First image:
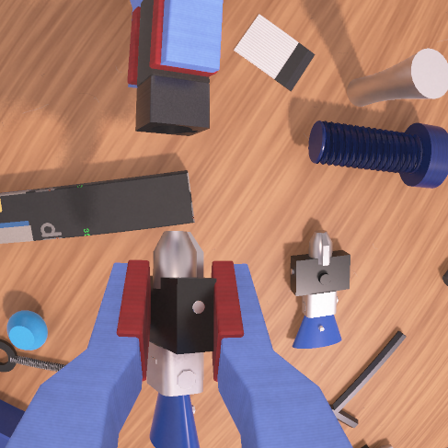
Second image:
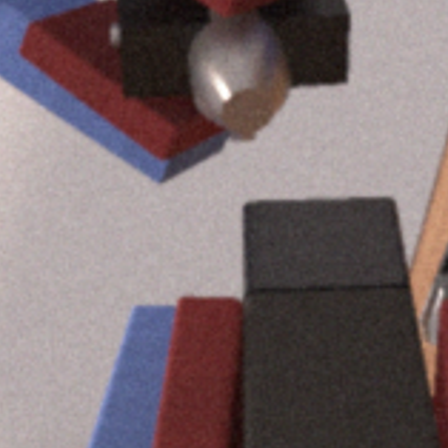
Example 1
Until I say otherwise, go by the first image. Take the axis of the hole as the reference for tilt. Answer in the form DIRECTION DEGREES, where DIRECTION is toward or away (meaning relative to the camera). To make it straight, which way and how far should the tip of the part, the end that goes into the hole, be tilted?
toward 7
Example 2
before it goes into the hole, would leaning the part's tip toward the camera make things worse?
no
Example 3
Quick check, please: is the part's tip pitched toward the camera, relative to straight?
No
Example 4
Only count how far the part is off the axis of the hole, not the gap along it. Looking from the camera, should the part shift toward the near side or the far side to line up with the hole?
Far side
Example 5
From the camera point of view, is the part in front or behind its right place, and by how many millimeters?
In front, 6.6 mm
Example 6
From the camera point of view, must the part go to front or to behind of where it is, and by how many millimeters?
To behind, 6.6 mm
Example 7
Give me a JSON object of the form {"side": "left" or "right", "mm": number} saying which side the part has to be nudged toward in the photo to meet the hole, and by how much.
{"side": "left", "mm": 1.3}
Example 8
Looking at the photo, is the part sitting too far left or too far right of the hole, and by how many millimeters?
Too far right, 1.3 mm
